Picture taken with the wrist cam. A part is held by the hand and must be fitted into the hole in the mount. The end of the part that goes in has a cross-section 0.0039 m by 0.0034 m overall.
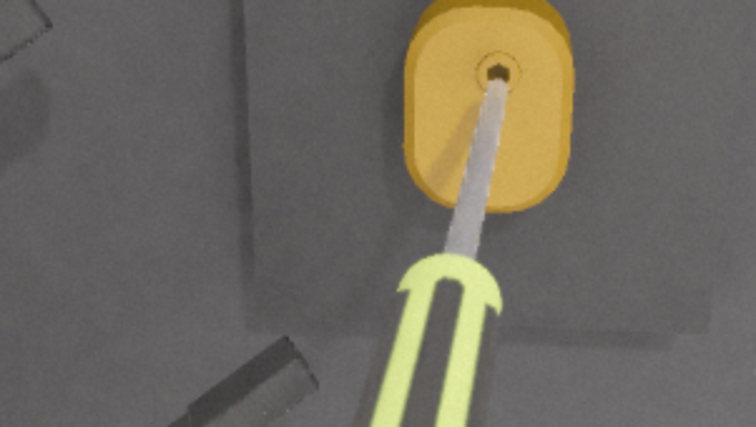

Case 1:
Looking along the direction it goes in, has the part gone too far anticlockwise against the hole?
No
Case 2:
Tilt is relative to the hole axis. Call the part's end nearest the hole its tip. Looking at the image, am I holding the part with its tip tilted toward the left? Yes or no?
No
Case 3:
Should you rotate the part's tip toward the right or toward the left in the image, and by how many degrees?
Toward the left, 3°
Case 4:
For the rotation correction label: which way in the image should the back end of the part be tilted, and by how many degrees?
Right, 3°
